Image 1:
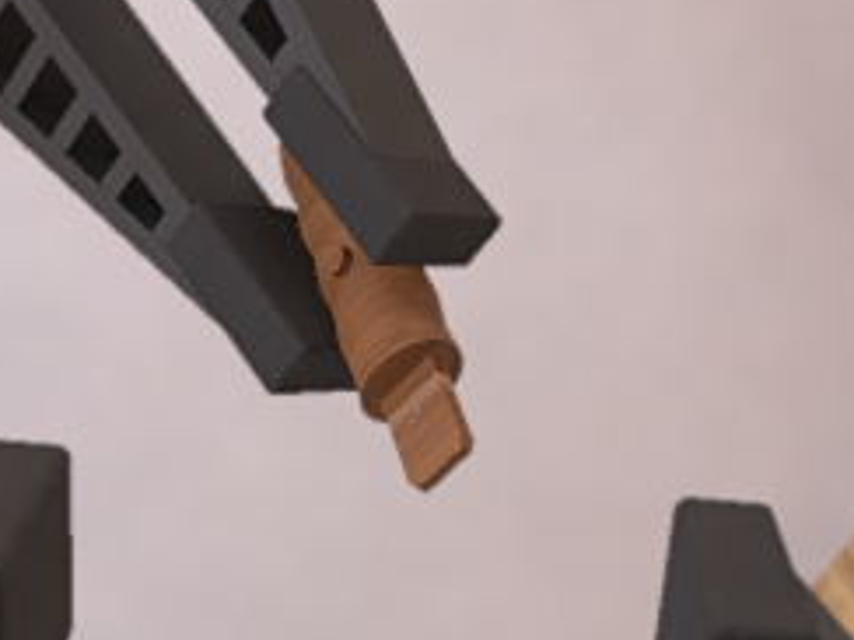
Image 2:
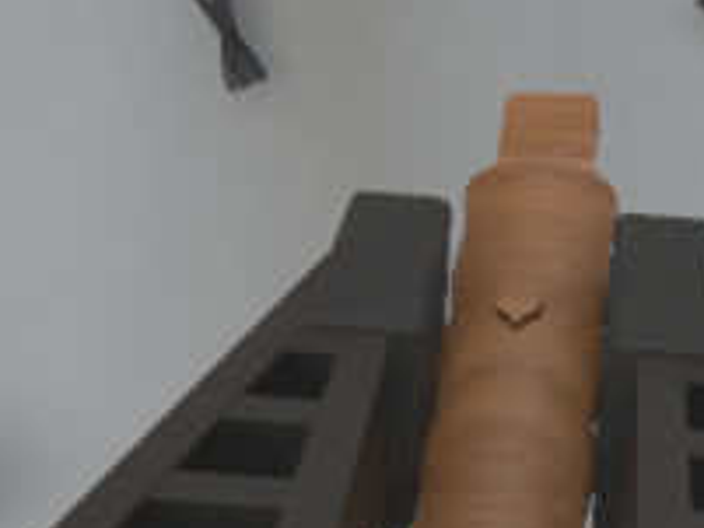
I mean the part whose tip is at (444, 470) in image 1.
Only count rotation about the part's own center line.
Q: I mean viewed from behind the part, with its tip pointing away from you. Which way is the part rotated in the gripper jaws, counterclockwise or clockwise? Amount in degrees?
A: Counterclockwise, 5.1°
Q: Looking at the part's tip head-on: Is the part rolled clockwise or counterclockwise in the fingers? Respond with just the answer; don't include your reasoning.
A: Clockwise
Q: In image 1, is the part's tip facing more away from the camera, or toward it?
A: Toward
